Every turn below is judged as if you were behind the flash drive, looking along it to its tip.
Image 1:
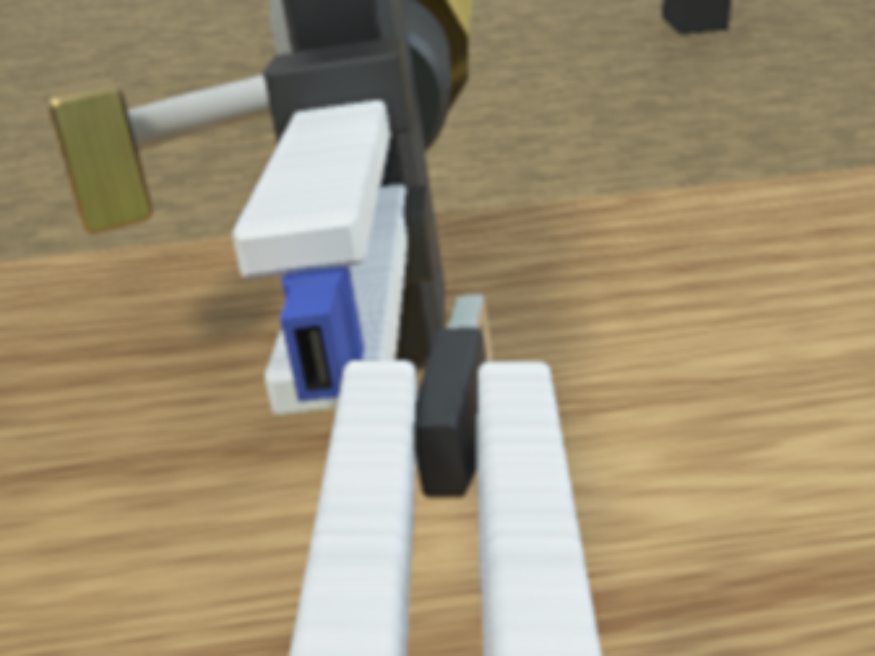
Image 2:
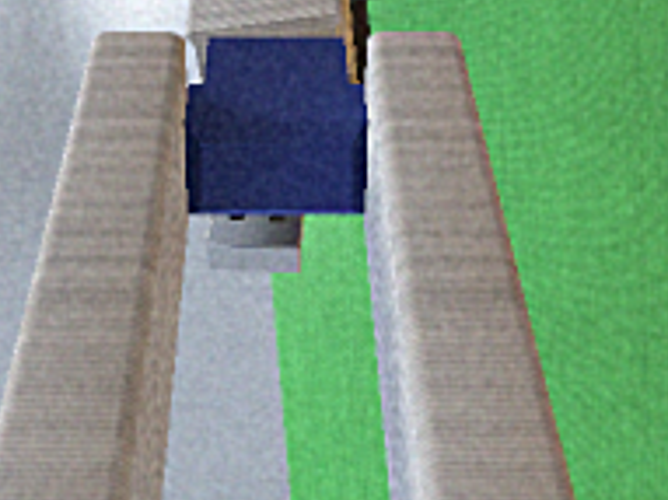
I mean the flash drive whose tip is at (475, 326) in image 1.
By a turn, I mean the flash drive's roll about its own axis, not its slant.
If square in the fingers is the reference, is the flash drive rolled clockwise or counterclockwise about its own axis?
Counterclockwise
